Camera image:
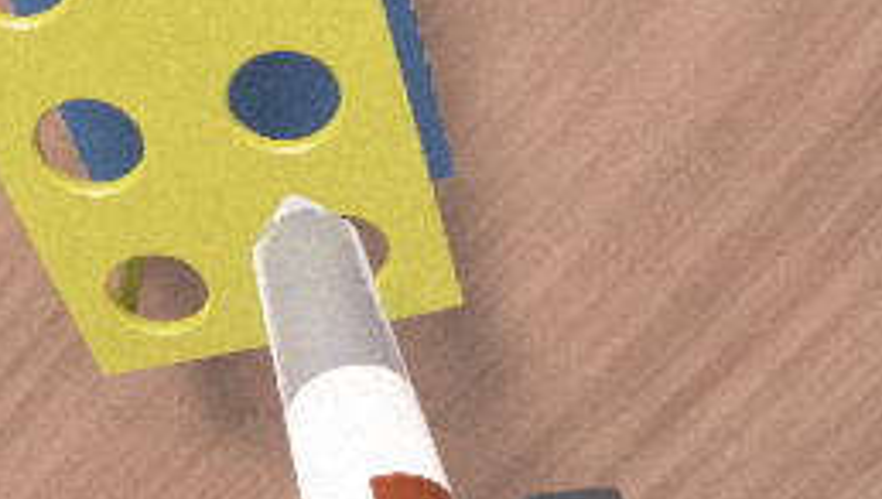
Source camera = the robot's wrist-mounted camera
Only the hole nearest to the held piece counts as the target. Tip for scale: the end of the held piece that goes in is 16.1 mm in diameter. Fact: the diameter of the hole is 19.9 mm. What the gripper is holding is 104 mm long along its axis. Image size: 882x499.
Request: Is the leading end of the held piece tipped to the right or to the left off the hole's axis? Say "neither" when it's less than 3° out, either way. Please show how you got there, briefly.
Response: Leading end at [294, 206]
50 mm back along its center line: [351, 409]
If it were straight, that would be at [292, 448]
The difference has a component of 57.6 px to the right
At about 8.08 px/mm, that's 57.6 / 8.08 = 7.1 mm
Its tail end leans asin(7.1 / 50) = 8° that way, so its leading end points to the left
So: Left
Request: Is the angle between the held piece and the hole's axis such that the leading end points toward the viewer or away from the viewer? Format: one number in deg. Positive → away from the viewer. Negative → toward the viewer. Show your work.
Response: If it were straight, the held piece would be seen about 38° from end-on
It's seen about 31° from end-on
Its tail end leans 38 - 31 = 7° toward the viewer, so its leading end points away from the viewer
So: 7
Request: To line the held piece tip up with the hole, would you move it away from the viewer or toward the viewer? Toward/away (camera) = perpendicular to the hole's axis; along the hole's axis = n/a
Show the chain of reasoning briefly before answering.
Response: Leading end at [294, 206], hole at [284, 102]
Gap along the axis ≈ 24.5 mm
Pushed straight in, it lands at [296, 120]
Its miss has a component of 17.2 px away from the viewer
Scale that way ≈ 4.81 px/mm
Offset = 17.2 / 4.81 = 3.6 mm
So: Toward
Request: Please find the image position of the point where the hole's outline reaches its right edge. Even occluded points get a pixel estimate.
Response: [341, 104]
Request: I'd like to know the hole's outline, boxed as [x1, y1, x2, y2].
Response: [227, 53, 341, 149]
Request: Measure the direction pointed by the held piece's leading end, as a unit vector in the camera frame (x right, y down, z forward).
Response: [-0.20, -0.41, 0.89]
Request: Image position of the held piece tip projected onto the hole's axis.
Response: [281, 187]
